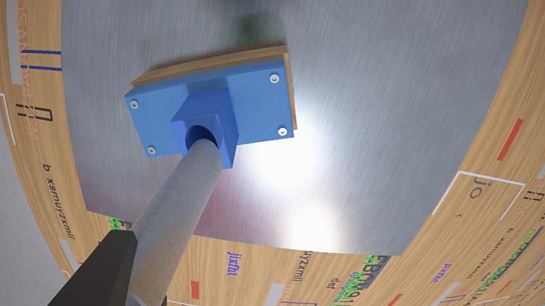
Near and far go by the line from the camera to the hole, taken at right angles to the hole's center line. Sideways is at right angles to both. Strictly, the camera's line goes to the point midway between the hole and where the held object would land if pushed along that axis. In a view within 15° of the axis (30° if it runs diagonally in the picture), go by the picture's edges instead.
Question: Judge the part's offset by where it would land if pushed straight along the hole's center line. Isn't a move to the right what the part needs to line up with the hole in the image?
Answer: No
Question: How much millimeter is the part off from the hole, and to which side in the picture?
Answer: 3.9 mm to the right
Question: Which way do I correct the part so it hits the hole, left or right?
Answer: left
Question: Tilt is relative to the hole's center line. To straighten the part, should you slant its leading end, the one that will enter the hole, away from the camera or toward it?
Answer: toward
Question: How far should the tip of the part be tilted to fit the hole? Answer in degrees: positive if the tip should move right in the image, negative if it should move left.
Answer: -8°
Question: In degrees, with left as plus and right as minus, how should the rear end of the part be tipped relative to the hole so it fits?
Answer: -8°
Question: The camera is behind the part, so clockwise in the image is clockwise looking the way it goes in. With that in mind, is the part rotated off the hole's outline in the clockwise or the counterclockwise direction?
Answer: It's rotated off in the clockwise direction.
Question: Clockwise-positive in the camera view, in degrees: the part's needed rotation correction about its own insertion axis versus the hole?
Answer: -8°
